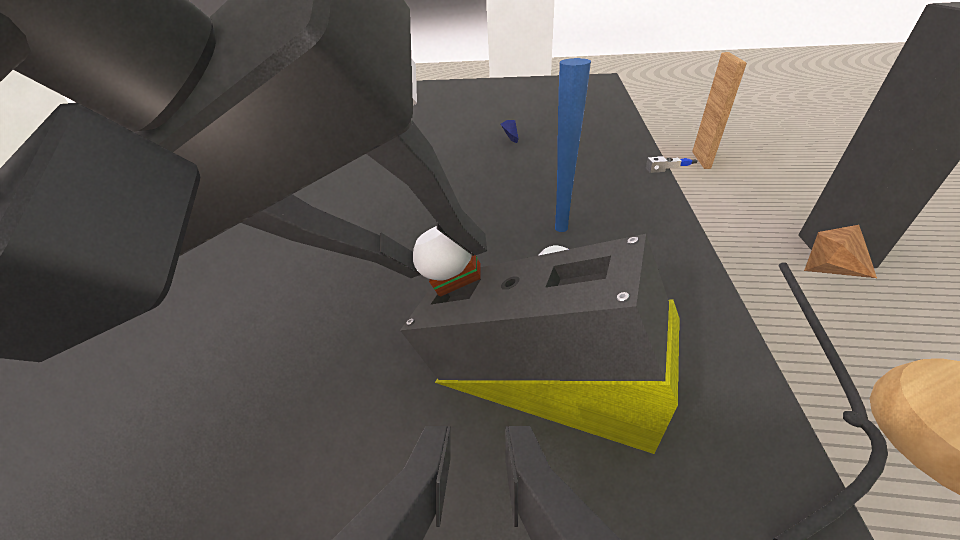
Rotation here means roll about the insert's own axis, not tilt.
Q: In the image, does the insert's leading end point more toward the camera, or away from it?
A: Away
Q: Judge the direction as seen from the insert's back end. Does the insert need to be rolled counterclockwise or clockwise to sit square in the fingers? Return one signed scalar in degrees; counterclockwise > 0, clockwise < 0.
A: -12
